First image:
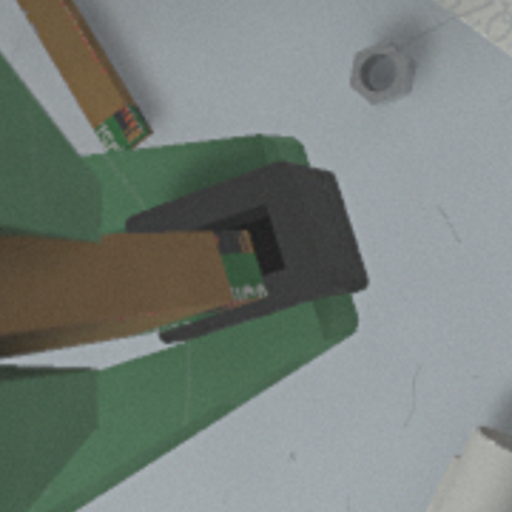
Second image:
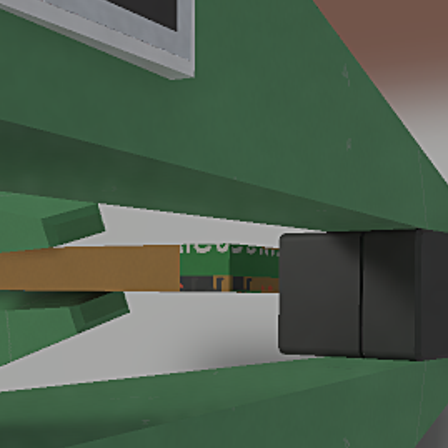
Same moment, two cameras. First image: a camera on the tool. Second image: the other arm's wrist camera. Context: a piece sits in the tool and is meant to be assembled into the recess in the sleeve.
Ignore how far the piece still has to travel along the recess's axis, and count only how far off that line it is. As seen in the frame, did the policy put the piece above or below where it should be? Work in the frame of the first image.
Below
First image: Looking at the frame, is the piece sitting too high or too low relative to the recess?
Too low
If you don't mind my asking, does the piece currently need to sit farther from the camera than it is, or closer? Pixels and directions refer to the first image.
farther
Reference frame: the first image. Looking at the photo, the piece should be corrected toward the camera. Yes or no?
No
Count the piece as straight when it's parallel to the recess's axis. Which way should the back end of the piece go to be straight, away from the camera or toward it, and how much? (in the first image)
Toward the camera, 4 degrees.
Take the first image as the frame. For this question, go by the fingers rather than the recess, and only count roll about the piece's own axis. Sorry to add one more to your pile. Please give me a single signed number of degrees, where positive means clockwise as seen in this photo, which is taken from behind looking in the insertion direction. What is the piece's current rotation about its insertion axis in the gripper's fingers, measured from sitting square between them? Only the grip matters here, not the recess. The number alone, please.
-19
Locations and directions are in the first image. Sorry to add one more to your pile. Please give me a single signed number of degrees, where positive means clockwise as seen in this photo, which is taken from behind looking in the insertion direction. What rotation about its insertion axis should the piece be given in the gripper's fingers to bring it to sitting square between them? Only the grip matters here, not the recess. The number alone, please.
19
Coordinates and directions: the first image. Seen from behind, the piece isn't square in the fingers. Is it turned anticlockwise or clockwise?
anticlockwise
